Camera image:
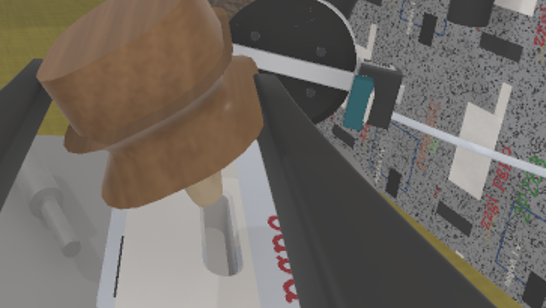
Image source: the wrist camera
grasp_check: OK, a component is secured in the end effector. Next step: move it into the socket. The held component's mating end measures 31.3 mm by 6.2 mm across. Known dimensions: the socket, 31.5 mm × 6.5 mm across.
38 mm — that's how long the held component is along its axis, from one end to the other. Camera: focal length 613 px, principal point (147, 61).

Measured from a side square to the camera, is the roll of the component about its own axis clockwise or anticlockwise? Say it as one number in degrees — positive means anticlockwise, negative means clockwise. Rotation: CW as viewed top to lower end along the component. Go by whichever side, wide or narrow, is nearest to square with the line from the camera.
-16

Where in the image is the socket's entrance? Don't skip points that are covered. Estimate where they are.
(219, 226)

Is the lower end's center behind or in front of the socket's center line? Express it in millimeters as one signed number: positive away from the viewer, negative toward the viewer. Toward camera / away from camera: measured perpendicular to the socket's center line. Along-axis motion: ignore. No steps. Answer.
-2

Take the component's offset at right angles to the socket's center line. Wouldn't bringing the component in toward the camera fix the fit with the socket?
No

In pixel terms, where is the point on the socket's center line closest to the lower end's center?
(226, 161)

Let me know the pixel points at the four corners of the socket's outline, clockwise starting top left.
(202, 189), (228, 191), (239, 273), (208, 270)

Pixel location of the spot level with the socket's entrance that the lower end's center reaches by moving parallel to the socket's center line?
(201, 229)

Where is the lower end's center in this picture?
(207, 163)

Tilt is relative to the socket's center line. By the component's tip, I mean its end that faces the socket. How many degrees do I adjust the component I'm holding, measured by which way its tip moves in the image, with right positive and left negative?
-33°

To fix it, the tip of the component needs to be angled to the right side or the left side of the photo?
It needs to be angled to the left side.

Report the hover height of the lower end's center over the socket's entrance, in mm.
17 mm

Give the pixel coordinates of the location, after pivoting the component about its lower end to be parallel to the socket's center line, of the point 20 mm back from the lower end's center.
(216, 78)

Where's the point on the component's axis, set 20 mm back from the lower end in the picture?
(161, 91)

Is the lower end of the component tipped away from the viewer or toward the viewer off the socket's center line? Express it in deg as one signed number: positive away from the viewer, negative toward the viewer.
+7

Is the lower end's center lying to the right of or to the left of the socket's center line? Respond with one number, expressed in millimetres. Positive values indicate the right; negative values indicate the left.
-4

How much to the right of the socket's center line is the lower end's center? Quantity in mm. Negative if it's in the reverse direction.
-4

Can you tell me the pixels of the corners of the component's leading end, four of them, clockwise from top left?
(195, 135), (217, 124), (223, 198), (196, 210)
